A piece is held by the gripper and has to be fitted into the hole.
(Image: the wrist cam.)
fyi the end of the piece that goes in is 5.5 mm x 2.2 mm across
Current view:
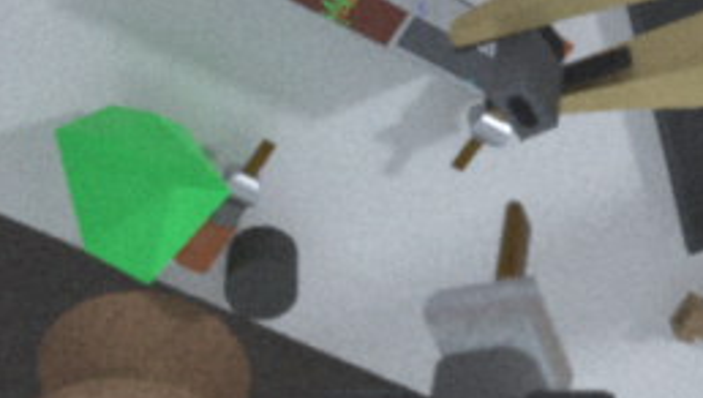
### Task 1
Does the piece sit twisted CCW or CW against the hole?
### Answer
It sits twisted 13° CW.

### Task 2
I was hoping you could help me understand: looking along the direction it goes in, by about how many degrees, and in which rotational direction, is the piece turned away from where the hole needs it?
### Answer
13° clockwise

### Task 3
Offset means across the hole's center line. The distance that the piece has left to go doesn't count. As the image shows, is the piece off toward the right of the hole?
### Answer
Yes

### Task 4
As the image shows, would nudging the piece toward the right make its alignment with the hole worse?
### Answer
Yes

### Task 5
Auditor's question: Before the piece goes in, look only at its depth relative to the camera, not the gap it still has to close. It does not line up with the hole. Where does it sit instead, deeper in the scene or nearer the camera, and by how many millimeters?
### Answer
Nearer the camera, 5 mm

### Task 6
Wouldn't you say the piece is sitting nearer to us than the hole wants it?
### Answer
Yes

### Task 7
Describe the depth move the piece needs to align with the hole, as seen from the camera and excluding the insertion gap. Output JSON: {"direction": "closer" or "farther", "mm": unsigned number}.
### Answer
{"direction": "farther", "mm": 5}
